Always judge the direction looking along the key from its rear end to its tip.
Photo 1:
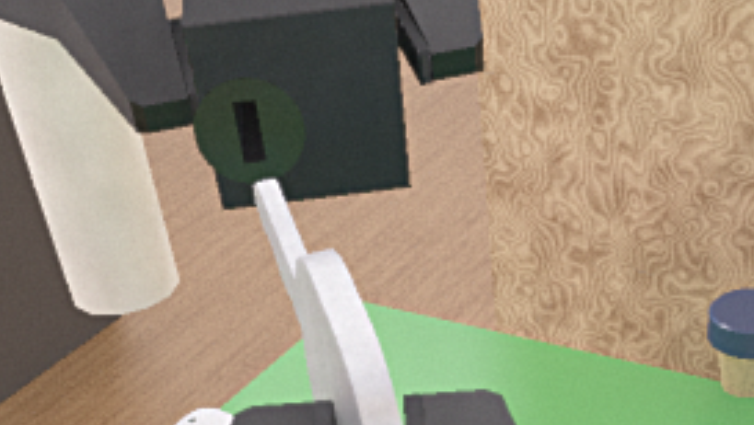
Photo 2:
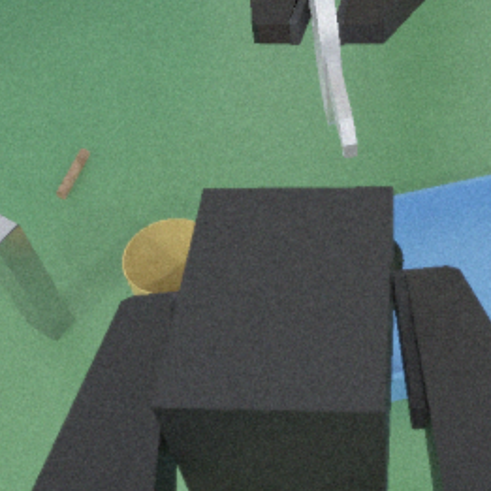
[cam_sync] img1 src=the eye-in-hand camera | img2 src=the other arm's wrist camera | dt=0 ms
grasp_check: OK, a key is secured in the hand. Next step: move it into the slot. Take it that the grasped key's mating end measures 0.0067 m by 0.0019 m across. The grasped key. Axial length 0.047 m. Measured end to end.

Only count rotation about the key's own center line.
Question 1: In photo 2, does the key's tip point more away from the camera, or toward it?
toward
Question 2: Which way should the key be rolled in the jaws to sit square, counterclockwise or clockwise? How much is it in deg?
2 degrees counterclockwise
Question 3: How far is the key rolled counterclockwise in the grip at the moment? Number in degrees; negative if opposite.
-2
